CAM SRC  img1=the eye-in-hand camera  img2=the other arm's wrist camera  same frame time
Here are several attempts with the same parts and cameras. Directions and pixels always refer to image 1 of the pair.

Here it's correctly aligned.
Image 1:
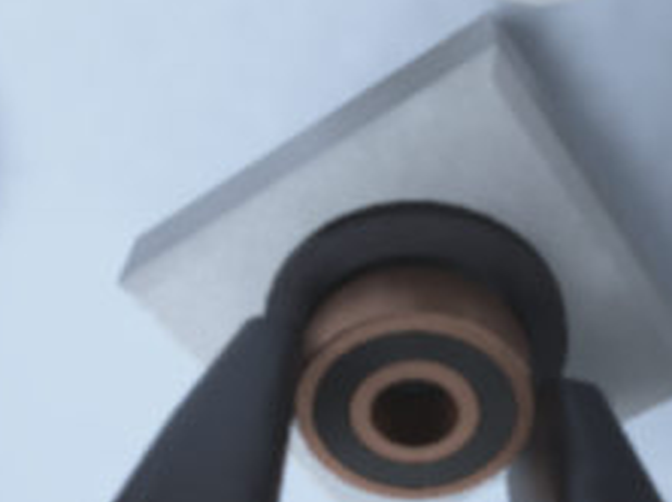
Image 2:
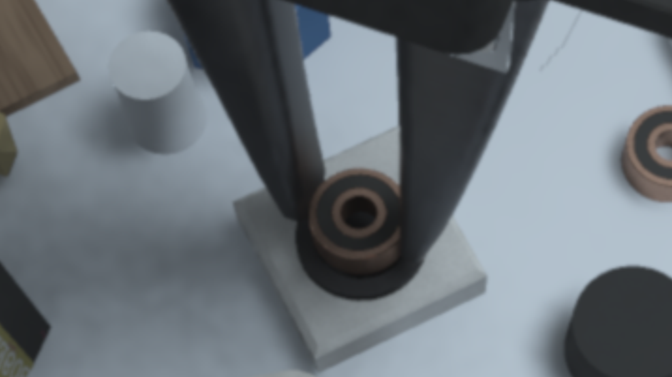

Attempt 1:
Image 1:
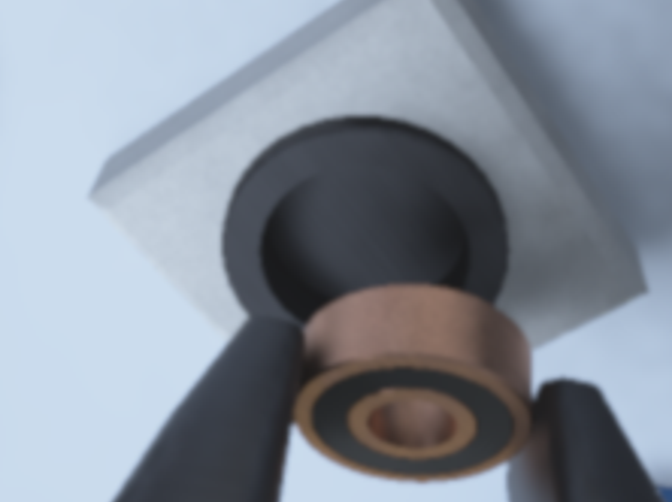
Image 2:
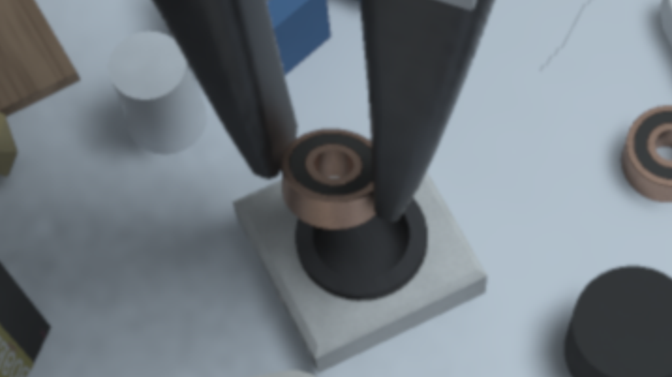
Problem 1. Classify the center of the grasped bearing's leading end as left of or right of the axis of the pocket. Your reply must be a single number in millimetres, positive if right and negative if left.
6
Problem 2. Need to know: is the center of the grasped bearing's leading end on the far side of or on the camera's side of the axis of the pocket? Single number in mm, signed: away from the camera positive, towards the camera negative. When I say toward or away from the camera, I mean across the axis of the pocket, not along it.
2
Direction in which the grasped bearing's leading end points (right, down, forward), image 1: [0.05, -0.80, 0.60]
